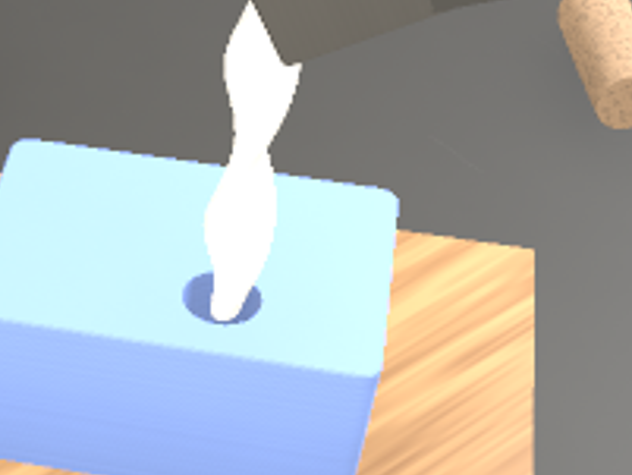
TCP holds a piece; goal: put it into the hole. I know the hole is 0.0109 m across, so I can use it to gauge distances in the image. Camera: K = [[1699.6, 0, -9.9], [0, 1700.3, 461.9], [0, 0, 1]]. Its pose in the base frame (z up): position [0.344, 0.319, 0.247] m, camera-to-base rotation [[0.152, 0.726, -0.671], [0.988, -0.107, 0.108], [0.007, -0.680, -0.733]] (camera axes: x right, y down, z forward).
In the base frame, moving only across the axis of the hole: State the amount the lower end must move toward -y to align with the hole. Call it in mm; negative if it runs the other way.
-2

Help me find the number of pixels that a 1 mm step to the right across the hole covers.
7.4

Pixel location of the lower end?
(227, 302)

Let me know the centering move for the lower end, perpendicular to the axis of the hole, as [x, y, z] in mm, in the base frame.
[-8.3, 2.1, 0.0]

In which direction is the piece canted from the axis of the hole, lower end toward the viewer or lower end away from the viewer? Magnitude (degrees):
6.2° toward

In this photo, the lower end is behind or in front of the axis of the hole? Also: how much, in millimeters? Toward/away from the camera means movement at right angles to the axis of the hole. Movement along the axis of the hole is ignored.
9 mm in front

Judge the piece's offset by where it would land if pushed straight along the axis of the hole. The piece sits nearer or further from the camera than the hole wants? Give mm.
Nearer, 9 mm.

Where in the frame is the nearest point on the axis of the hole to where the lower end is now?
(227, 259)

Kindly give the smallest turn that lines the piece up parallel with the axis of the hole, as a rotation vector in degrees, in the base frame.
[2, 6, 0]

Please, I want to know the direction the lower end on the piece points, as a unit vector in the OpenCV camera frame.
[-0.03, 0.75, 0.66]

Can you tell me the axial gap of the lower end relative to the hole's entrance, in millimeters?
7

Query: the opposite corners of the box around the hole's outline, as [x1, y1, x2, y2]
[182, 271, 261, 324]

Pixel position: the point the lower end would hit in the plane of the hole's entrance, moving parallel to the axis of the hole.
(221, 340)

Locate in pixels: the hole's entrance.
(221, 297)
